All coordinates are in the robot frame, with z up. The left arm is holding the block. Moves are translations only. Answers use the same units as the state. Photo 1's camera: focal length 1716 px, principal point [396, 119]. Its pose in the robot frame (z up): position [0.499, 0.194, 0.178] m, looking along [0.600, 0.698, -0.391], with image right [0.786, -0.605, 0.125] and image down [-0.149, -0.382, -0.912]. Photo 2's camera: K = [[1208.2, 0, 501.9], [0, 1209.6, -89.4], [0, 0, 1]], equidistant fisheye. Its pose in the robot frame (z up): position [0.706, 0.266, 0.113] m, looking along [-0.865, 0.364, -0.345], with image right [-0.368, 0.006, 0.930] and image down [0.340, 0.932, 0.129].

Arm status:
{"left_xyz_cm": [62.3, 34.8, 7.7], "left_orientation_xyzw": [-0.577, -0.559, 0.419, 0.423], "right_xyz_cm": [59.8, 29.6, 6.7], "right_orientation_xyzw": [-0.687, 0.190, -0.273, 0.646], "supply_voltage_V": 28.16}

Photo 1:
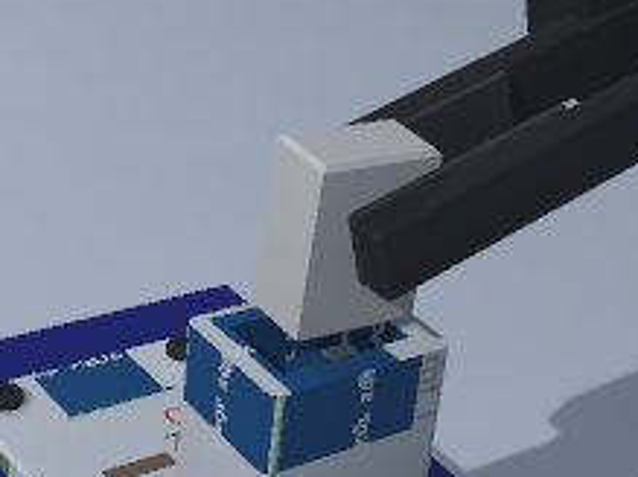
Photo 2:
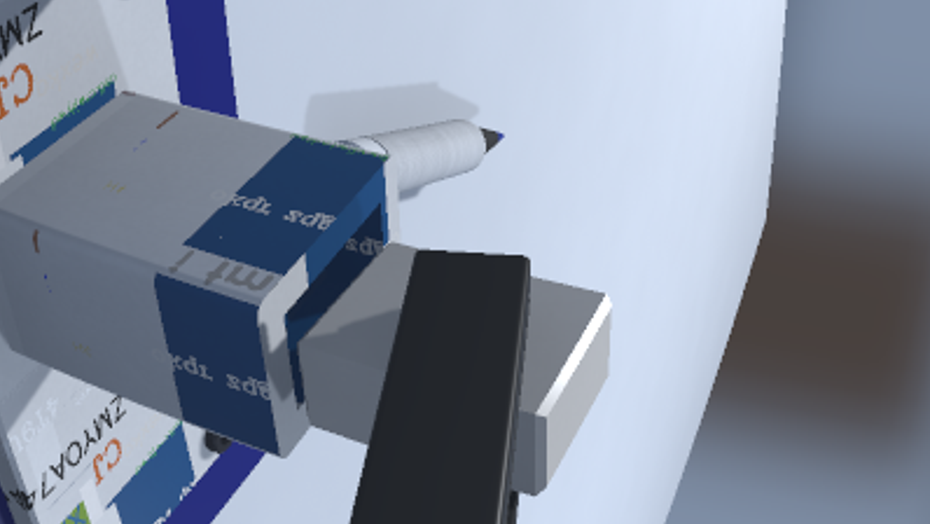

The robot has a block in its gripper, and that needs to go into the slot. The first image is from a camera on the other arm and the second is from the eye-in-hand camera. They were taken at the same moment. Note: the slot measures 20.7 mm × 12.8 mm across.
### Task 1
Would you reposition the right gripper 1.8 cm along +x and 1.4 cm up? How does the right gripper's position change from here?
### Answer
[1.8, 0.0, 1.4]

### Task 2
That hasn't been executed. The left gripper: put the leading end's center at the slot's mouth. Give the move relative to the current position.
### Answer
[-0.2, -0.1, -0.2]
